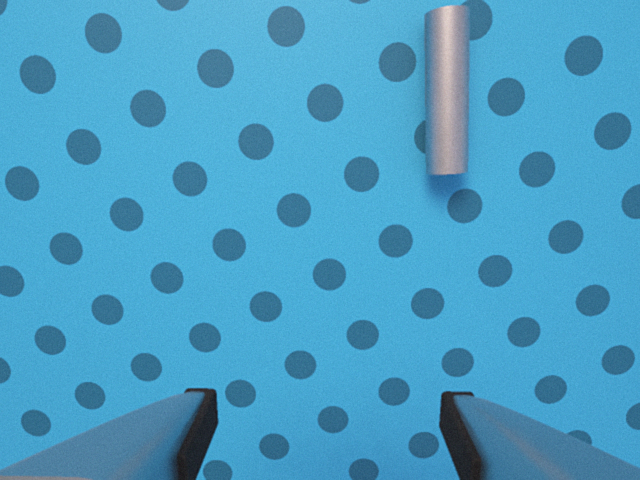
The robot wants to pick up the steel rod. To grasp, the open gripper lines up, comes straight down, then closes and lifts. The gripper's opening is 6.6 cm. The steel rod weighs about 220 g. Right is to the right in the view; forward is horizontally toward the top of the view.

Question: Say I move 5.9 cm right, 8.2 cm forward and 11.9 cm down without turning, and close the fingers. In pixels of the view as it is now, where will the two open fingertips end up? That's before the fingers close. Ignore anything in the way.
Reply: (378, 134) and (504, 134)

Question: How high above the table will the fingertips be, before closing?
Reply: 0.9 cm

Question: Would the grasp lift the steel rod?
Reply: Yes

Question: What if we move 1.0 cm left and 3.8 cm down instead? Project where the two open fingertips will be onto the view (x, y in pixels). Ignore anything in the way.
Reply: (218, 347) and (388, 348)

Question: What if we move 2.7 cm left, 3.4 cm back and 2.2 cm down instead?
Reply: (165, 452) and (345, 455)

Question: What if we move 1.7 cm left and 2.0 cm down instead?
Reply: (183, 371) and (374, 373)
